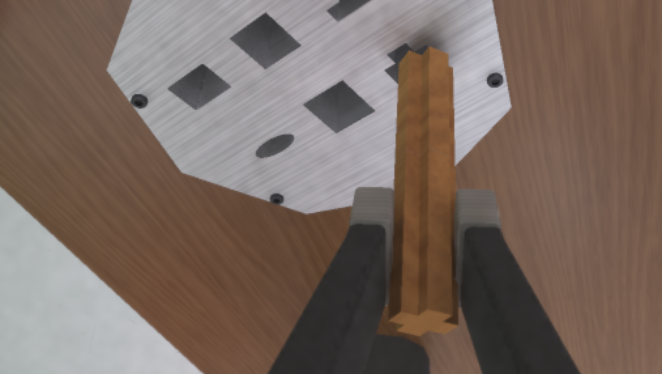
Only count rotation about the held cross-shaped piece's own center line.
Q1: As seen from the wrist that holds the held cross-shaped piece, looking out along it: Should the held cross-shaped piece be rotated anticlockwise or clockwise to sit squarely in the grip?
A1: anticlockwise
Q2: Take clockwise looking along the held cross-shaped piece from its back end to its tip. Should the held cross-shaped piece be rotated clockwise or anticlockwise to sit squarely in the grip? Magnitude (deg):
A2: anticlockwise, 28°
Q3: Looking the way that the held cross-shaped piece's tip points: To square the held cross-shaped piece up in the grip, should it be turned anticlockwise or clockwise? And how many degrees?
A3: anticlockwise, 28°
